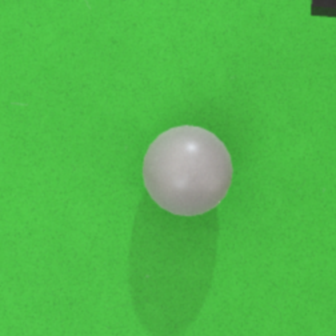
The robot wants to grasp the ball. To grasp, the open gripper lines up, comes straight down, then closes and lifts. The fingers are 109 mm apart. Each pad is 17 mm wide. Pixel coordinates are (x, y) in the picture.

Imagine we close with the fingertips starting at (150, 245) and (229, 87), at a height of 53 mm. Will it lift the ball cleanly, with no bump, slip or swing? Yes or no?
No
